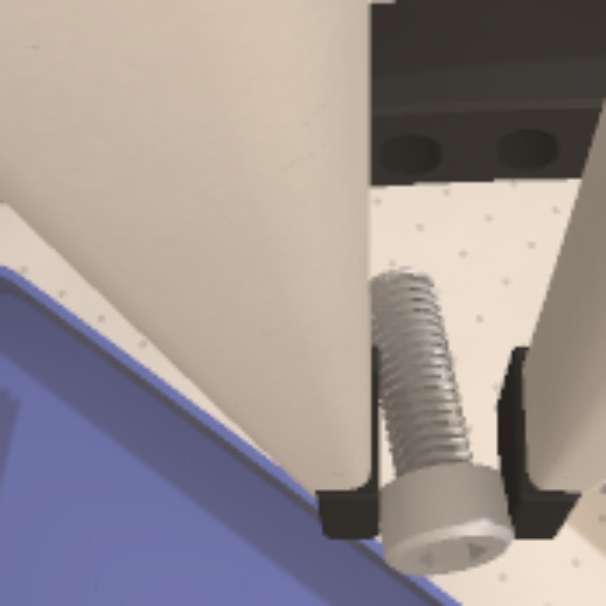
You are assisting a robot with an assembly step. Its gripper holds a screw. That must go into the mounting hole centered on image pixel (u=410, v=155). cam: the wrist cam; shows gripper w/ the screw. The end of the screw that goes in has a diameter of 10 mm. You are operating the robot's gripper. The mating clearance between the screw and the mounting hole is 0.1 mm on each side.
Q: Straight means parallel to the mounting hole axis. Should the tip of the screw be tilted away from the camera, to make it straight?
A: No

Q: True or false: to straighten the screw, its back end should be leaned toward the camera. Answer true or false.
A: false

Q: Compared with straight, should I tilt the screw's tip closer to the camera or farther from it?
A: Closer to the camera.

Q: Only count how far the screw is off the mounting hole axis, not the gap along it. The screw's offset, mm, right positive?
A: -2.0 mm

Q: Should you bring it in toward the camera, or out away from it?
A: Out away from it

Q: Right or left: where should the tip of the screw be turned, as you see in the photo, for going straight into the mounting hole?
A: right
